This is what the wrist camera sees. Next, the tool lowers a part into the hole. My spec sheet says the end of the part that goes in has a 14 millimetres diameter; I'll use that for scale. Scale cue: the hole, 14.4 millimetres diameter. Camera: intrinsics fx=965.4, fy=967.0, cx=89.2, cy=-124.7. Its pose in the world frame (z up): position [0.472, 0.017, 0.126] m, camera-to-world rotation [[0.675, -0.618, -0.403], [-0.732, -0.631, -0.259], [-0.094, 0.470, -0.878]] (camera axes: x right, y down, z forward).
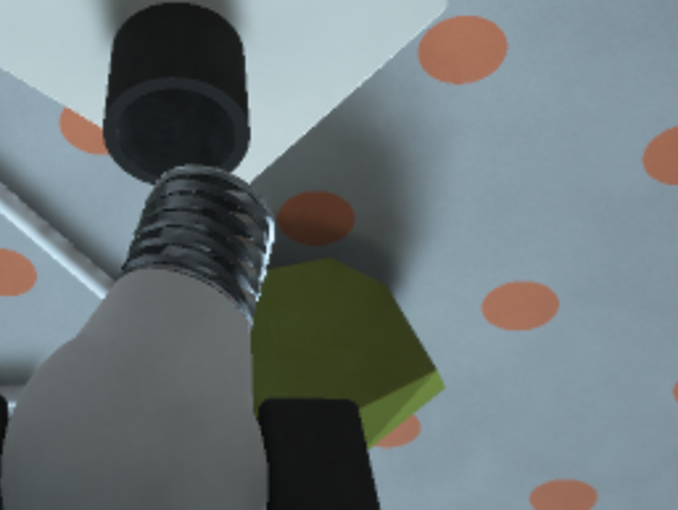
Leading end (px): (212, 209)
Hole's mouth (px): (175, 135)
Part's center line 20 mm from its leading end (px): (161, 376)
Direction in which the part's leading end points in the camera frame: [0.34, -0.49, 0.81]
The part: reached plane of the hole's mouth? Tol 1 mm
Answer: No
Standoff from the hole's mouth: 12.9 mm
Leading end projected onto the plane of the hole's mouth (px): (210, 125)
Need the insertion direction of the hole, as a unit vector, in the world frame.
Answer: [0.00, 0.00, -1.00]
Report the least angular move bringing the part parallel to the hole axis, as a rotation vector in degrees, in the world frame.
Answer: [9, 12, 0]
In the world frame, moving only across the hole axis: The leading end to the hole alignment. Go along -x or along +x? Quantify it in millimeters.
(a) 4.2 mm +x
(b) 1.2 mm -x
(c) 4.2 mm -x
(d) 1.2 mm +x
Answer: c
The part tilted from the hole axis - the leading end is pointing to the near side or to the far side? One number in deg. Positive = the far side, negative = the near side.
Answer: -2
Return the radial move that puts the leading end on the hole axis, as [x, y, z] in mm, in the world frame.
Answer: [-4.2, 1.7, 0.0]
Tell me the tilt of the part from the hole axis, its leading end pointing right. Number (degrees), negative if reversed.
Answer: 14
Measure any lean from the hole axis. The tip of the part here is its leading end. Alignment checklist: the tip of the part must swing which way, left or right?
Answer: left
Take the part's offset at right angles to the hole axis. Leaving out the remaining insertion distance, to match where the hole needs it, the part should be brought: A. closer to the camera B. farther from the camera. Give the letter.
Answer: B
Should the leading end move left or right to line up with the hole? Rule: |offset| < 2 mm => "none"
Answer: Left
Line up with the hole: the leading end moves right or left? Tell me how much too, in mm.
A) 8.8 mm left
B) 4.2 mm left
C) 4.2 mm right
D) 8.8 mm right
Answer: B
